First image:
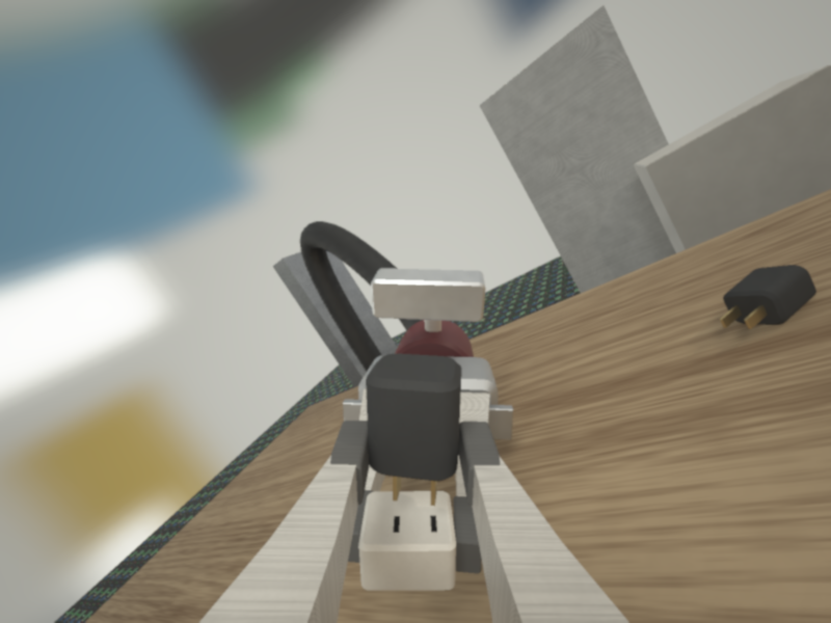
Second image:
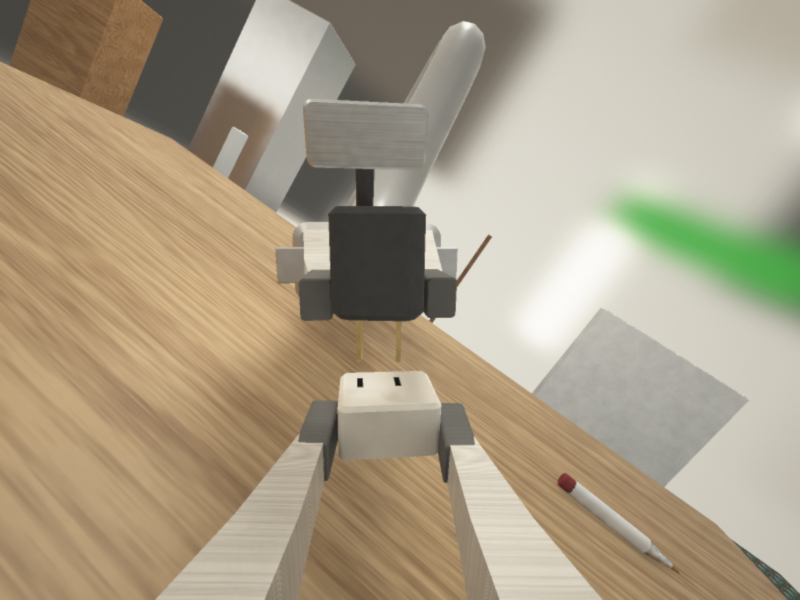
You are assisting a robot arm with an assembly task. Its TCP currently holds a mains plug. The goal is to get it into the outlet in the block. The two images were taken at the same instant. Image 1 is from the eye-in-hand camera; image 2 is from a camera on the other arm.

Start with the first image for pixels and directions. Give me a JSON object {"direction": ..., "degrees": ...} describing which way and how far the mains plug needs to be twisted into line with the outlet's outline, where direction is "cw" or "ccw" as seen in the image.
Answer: {"direction": "ccw", "degrees": 9}
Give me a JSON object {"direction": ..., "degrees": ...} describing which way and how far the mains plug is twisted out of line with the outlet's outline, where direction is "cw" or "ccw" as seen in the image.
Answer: {"direction": "cw", "degrees": 9}
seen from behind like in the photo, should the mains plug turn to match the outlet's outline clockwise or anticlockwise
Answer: anticlockwise
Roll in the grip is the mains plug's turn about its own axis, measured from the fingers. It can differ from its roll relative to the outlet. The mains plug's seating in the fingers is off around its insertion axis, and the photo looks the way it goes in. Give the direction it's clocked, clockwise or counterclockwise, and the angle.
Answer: clockwise, 9°
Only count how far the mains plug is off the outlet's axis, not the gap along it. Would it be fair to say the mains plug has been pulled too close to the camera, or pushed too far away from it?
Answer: pushed
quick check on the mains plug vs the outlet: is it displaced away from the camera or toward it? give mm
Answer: away from the camera, 1.8 mm
